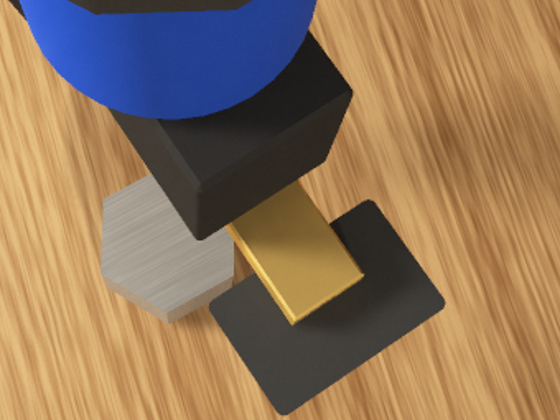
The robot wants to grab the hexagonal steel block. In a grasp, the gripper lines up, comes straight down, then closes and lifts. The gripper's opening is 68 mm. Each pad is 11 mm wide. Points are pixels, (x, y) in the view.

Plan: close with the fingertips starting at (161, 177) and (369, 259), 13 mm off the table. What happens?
A finger hits the hexagonal steel block on the way in.
